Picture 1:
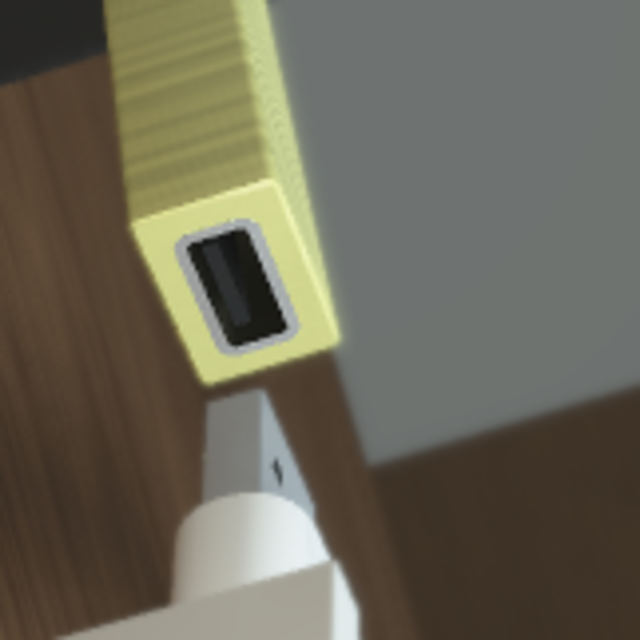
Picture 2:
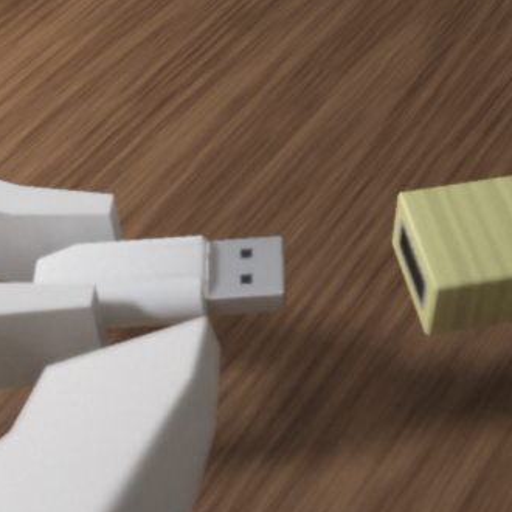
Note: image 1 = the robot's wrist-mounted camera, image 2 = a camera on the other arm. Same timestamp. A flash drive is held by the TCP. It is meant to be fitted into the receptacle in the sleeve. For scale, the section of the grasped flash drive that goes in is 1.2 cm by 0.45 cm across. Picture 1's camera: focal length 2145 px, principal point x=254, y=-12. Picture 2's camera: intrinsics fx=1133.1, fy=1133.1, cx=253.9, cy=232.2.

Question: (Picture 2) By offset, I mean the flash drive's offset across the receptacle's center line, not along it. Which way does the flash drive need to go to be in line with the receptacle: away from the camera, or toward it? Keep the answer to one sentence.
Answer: It needs to go toward the camera.
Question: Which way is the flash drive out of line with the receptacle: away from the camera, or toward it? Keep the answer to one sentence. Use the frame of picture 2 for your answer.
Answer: It is out of line away from the camera.
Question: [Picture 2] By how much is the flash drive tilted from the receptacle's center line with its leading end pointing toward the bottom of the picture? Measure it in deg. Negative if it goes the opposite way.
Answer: 5
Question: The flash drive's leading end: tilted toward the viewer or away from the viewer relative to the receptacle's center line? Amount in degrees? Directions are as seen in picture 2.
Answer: 10 degrees toward
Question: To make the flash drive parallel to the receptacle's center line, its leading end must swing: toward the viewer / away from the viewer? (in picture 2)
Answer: Away
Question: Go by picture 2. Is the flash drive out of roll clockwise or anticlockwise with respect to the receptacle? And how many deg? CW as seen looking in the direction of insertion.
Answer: 2 degrees anticlockwise
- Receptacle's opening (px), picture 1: x=238, y=288
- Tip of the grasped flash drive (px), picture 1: x=260, y=454
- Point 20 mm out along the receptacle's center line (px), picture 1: x=269, y=472
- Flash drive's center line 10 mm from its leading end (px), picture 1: x=259, y=547
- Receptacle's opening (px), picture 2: x=412, y=263
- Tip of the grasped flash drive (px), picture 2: x=284, y=273
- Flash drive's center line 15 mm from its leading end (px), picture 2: x=189, y=279
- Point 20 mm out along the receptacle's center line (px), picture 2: x=287, y=283
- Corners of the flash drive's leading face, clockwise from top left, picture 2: x=282, y=235, x=284, y=253, x=286, y=312, x=284, y=293
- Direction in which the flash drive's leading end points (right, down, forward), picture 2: [1.00, -0.07, -0.06]
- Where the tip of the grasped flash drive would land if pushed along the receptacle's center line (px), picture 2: x=408, y=253
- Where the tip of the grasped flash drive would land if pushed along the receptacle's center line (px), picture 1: x=229, y=270
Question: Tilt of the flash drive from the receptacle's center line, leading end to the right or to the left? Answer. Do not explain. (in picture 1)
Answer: Right
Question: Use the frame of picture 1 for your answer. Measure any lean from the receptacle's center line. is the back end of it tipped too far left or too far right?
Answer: left
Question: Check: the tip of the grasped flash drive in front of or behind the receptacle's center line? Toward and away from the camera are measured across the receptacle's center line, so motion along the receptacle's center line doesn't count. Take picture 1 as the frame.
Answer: In front
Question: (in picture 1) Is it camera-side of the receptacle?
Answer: Yes.
